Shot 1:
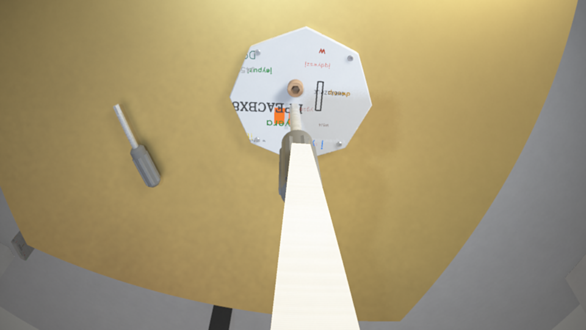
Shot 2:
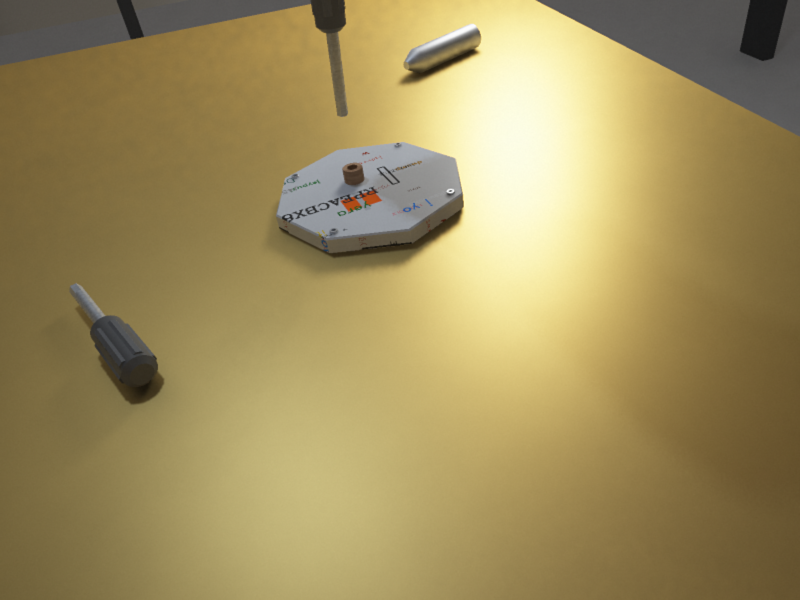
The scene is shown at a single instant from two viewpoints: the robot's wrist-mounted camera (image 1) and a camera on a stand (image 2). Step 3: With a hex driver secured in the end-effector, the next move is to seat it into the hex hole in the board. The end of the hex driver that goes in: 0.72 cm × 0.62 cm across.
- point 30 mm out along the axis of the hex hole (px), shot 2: (344, 124)
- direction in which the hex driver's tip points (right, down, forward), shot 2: [0.07, 0.77, 0.64]
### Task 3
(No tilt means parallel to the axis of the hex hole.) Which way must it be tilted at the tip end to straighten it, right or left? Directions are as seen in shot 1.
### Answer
right
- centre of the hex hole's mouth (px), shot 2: (352, 167)
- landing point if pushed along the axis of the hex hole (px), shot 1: (294, 91)
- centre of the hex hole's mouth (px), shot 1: (295, 89)
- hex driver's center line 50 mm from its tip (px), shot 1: (296, 140)
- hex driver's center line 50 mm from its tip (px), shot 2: (331, 32)
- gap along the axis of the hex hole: 37.1 mm
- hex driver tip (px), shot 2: (342, 115)
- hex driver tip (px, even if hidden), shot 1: (294, 107)
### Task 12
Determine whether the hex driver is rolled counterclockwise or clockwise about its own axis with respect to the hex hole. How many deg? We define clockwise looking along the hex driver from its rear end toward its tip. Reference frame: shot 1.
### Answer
Can't tell exactly from this view: somewhere between 22 deg clockwise and 7 deg counterclockwise. I'd look again from closer, or from another side.
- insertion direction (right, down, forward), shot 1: [0.02, -0.53, 0.85]
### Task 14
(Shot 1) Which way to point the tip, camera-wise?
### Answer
Away from the camera.
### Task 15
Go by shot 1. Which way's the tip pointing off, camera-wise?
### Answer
Toward the camera.
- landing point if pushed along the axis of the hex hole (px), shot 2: (352, 168)
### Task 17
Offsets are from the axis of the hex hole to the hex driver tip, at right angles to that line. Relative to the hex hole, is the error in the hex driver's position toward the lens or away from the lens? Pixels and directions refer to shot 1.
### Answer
Away from the lens
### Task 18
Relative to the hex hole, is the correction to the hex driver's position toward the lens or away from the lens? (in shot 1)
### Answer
Toward the lens
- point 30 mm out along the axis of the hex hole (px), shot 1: (295, 101)
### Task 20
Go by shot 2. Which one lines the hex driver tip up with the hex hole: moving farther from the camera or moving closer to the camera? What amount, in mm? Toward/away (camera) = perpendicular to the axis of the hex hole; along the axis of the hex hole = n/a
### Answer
farther, 1.9 mm
